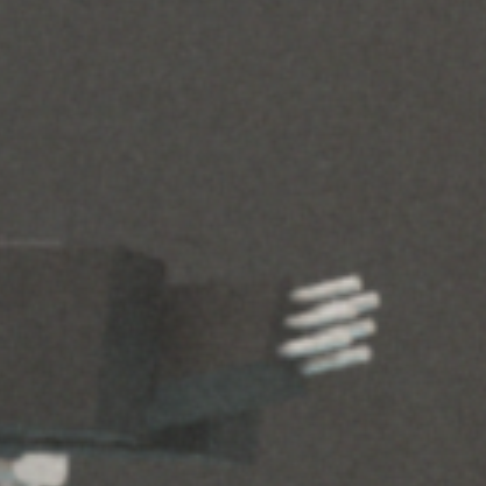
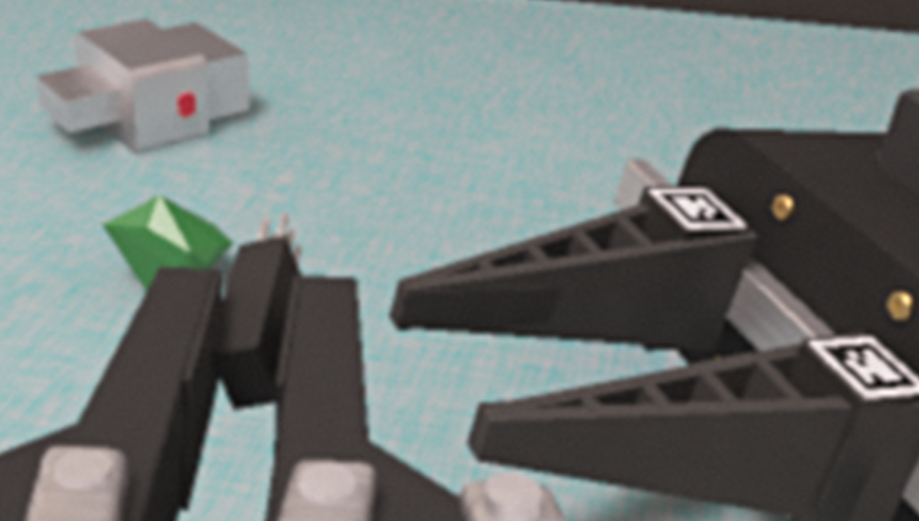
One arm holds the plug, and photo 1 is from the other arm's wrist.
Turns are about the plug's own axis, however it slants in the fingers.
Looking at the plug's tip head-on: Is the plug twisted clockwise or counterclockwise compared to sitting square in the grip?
clockwise

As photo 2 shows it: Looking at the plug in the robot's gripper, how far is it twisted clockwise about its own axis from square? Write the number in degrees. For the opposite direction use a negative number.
-21
